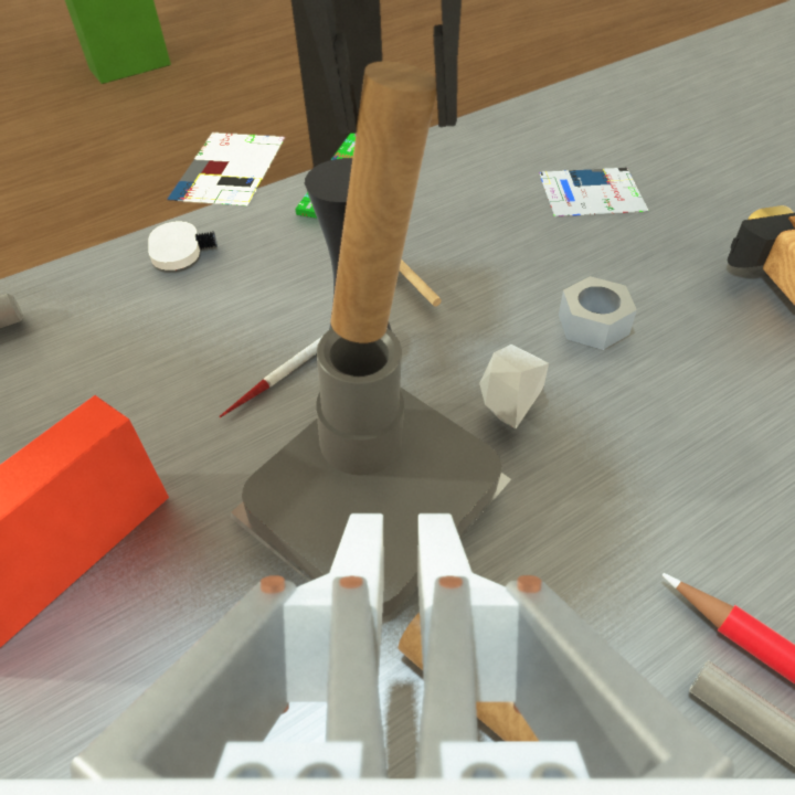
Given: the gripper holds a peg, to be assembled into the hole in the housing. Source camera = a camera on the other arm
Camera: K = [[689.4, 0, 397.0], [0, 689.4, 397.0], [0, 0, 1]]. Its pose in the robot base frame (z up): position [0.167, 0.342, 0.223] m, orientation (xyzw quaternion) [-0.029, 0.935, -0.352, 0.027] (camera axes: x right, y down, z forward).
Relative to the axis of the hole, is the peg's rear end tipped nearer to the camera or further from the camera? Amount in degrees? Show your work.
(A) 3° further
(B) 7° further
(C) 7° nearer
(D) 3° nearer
If it were straight, the peg would be seen about 44° from end-on
It's seen about 51° from end-on
Its rear end leans 51 - 44 = 7° further from the camera, so its tip points nearer to the camera
So: B
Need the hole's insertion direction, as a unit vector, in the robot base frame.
[0.07, -0.05, -1.00]
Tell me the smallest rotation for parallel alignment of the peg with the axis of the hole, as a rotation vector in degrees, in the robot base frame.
[-7, 8, -1]
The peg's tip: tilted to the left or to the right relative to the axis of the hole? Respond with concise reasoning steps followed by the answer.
Tip at (358, 324)
50 mm back along its center line: (382, 189)
If it were straight, that would be at (356, 198)
The difference has a component of 25.9 px to the right
At about 3.52 px/mm, that's 25.9 / 3.52 = 7.4 mm
Its rear end leans asin(7.4 / 50) = 9° that way, so its tip points to the left
So: Left
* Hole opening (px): (359, 350)
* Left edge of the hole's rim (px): (329, 350)
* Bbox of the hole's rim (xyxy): [329, 328, 389, 372]
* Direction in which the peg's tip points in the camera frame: [-0.17, 0.70, 0.69]
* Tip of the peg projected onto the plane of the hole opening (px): (359, 349)
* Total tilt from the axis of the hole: 11°
